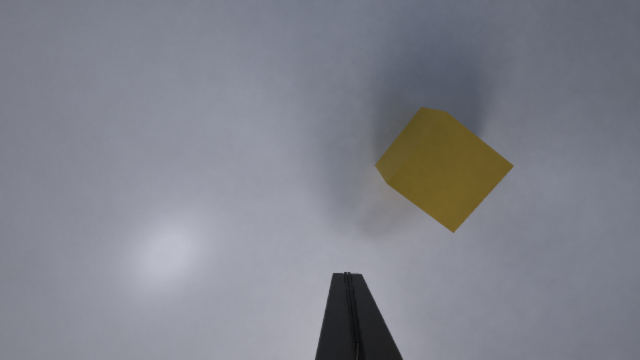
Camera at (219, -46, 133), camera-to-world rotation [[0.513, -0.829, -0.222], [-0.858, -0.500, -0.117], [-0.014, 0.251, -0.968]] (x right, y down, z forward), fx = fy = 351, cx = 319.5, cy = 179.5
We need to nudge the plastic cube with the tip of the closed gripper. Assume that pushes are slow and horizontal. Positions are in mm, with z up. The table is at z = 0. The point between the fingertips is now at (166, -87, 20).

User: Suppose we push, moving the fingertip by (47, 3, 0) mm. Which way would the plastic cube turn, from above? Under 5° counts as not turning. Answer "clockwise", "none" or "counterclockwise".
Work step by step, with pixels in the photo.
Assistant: The push goes from (346, 280) to (416, 166).
In the photo, it goes mostly up.
The center of mass is at (436, 165). Projected to the push's height, it's at (441, 169).
The push's line passes left of the center of mass.
Pushing up, left of the center of mass, turns it clockwise.
Answer: clockwise
